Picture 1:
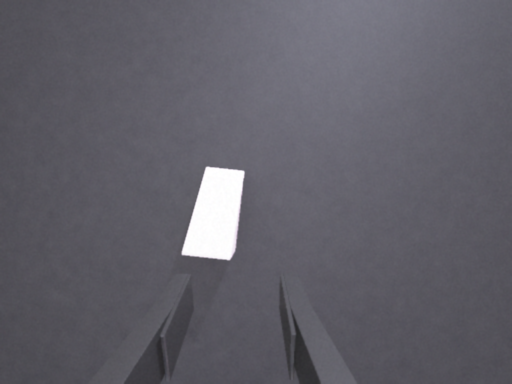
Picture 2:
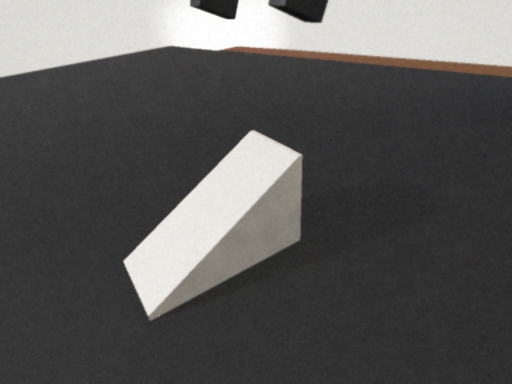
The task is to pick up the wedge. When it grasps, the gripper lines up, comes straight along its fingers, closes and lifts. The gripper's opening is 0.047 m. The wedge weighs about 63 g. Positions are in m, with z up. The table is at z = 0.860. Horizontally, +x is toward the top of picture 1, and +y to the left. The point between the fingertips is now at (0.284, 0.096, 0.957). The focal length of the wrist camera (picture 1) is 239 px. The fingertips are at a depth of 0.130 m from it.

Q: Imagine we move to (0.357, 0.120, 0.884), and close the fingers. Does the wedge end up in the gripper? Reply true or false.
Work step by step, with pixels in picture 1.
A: Open fingertips: (188, 179) and (242, 178)
Their height above the table: 0.024 m
Way in: clear.
Between the pads: nothing. They close 0.003 m to the side of it.
Answer: false
